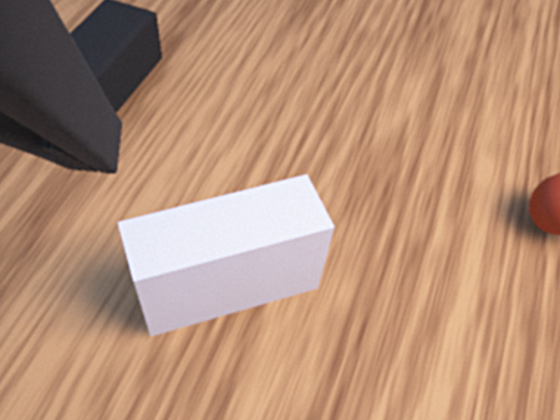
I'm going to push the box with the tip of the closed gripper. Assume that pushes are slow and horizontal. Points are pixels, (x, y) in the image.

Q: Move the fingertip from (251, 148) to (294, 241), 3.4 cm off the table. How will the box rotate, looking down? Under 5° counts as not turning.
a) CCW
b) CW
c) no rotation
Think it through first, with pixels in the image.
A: In the image, it goes mostly down.
The center of mass is at (226, 258). Projected to the push's height, it's at (226, 253).
The push's line passes right of the center of mass.
Pushing down, right of the center of mass, turns it clockwise.
Answer: b
